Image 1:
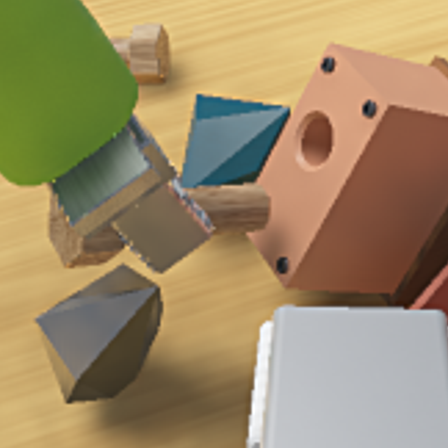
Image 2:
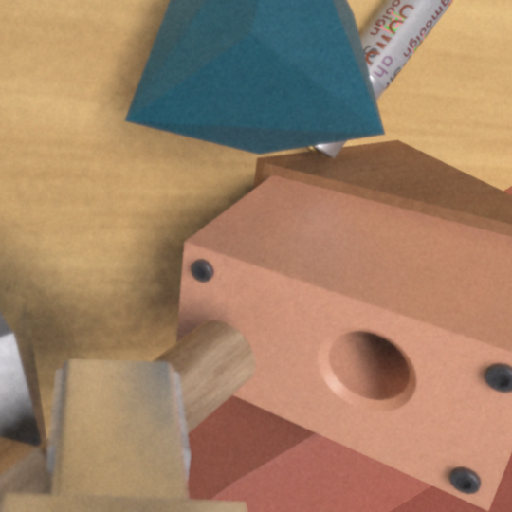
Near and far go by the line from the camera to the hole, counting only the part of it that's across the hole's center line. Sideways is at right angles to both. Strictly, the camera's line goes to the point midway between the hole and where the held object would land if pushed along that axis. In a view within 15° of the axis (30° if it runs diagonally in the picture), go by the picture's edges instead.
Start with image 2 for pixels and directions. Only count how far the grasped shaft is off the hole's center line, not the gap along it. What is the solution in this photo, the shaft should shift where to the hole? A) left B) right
B
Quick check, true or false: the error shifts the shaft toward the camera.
False
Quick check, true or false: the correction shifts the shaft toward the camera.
True
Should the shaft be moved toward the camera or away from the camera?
toward the camera
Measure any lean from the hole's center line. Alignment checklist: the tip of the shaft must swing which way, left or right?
left
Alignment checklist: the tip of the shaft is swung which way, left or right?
right
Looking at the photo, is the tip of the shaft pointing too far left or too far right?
It's pointing too far right.
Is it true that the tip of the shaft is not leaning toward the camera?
No
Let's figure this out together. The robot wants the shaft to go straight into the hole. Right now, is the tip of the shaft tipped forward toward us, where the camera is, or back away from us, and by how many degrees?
Forward toward us, 6 degrees.
